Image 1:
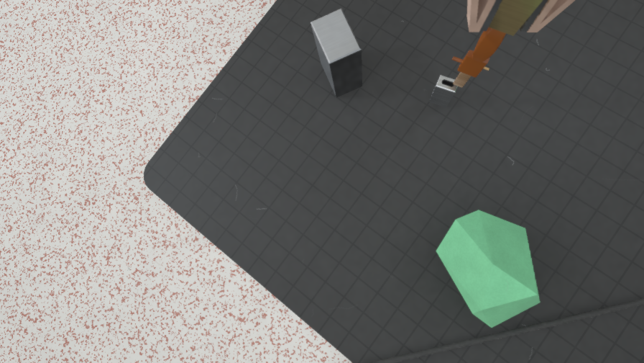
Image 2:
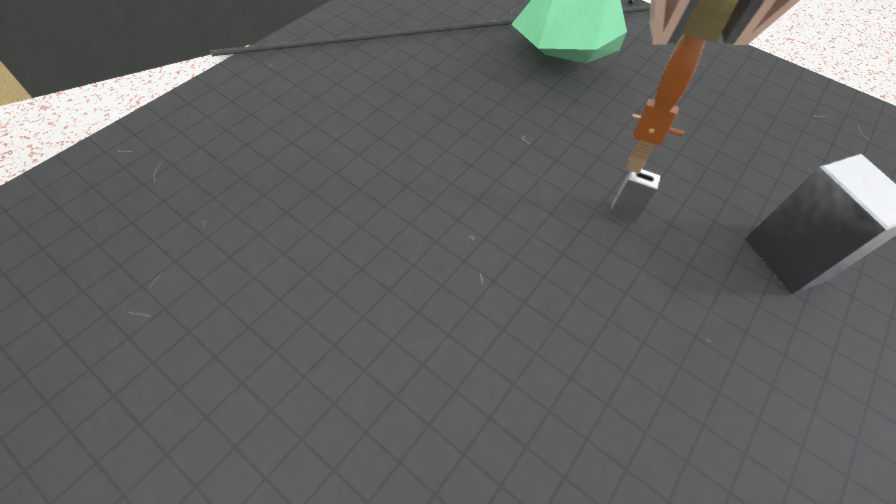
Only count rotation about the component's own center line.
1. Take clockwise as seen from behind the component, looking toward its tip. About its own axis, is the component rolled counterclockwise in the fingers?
No

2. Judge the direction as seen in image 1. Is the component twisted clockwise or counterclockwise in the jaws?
Clockwise
